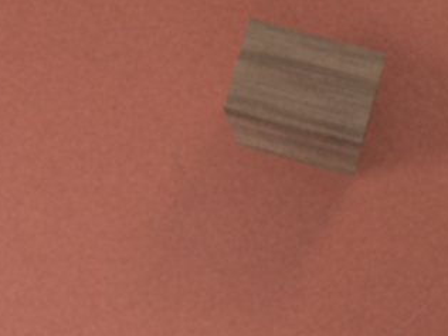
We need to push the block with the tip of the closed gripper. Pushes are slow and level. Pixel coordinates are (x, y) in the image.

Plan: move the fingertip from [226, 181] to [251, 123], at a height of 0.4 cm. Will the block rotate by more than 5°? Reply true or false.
true
